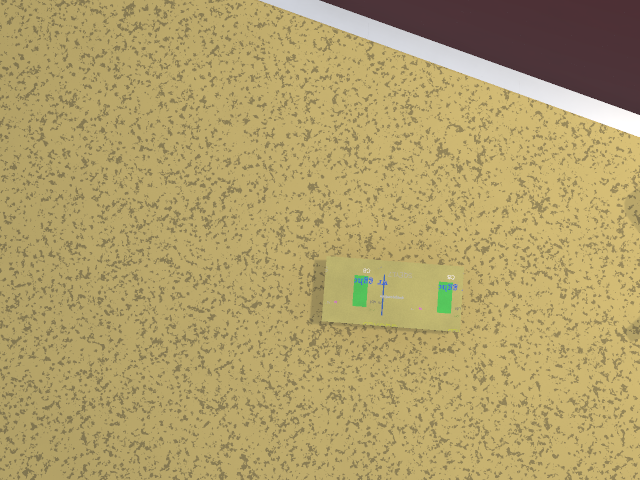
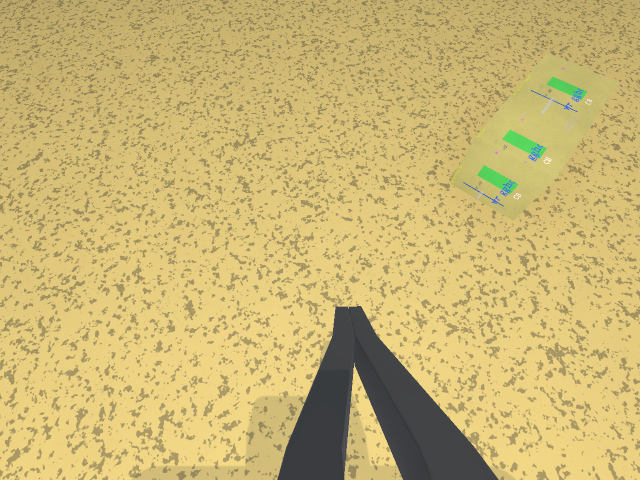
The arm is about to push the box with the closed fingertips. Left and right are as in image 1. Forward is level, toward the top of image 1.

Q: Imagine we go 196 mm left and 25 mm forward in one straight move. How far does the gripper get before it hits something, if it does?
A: All the way
